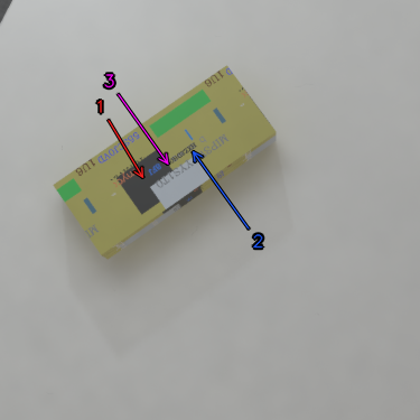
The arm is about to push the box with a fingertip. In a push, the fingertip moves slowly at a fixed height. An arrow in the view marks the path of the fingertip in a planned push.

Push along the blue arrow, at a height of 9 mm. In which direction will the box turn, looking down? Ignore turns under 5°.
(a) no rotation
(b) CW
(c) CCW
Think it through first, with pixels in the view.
The push goes from [248, 228] to [193, 152].
In the view, it goes mostly up.
The center of mass is at [167, 162].
The push's line passes right of the center of mass.
Pushing up, right of the center of mass, turns it counterclockwise.
Answer: c
